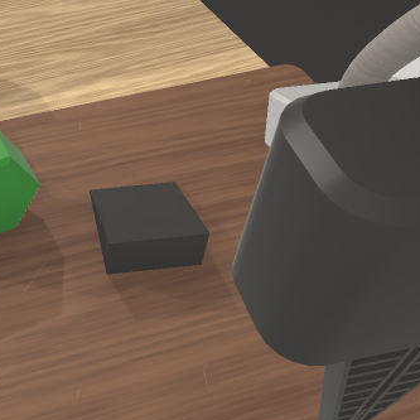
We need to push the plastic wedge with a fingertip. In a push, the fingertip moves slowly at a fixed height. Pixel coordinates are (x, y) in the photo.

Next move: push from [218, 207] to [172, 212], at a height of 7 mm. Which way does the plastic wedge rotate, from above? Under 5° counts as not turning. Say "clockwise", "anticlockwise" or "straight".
anticlockwise
